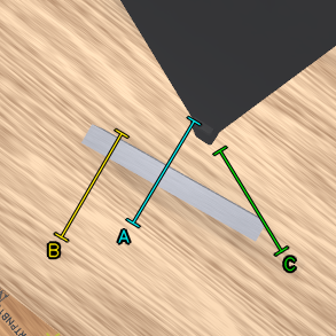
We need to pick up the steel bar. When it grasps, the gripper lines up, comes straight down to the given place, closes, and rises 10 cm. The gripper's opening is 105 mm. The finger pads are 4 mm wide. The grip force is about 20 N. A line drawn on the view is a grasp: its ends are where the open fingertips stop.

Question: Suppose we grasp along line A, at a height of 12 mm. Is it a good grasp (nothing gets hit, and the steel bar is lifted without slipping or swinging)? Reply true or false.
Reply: true
